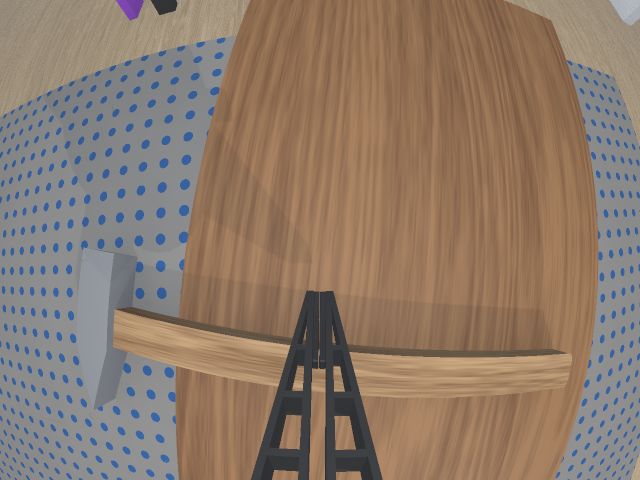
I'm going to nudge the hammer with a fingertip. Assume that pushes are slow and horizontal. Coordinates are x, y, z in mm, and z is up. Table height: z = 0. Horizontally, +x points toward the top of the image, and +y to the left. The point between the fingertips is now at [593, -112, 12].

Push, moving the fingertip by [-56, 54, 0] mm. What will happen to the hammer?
It slides, and turns clockwise by about 40° (seen from above).

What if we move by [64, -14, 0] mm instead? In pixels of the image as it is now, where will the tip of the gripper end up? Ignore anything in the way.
[352, 147]

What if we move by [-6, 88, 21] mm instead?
[103, 305]

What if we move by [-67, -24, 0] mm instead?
[374, 441]

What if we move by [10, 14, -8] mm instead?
[287, 271]
